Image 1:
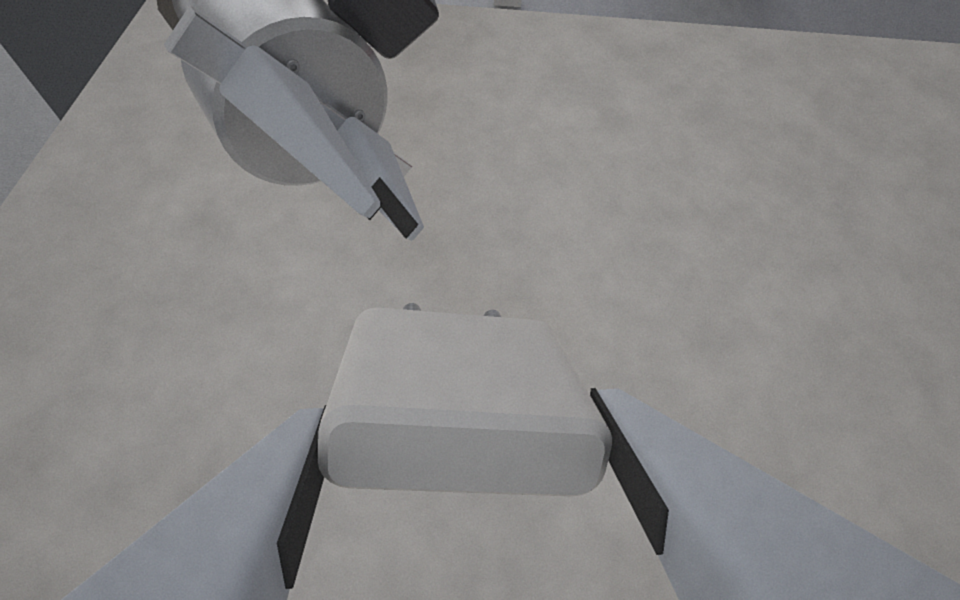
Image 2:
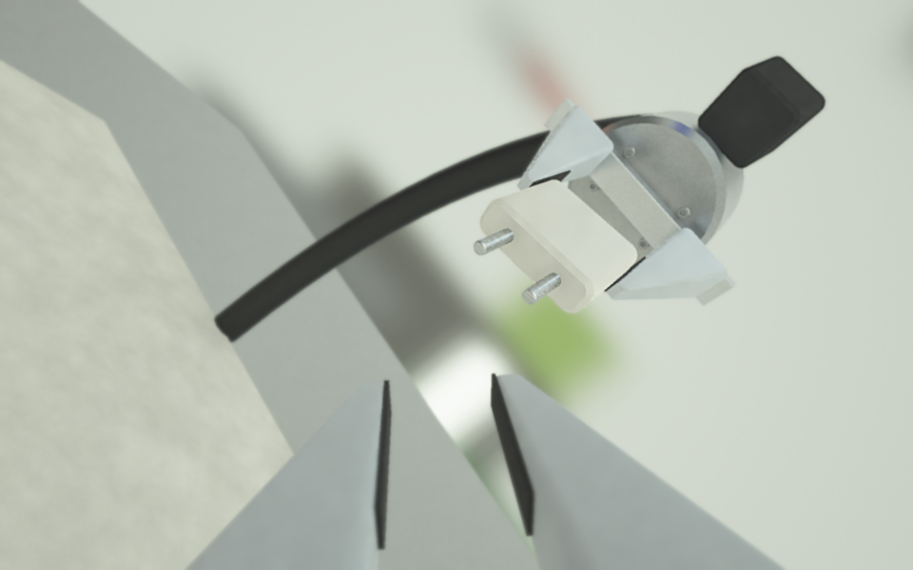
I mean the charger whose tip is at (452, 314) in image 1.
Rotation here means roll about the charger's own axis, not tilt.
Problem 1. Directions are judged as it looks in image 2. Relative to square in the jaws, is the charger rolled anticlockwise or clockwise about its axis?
Anticlockwise
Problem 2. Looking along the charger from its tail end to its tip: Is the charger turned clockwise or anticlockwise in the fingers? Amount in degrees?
Clockwise, 8.1°
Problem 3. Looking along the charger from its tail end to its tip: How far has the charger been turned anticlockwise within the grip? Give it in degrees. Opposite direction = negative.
-8.1
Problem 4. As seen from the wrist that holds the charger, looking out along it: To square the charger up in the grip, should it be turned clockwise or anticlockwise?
Anticlockwise
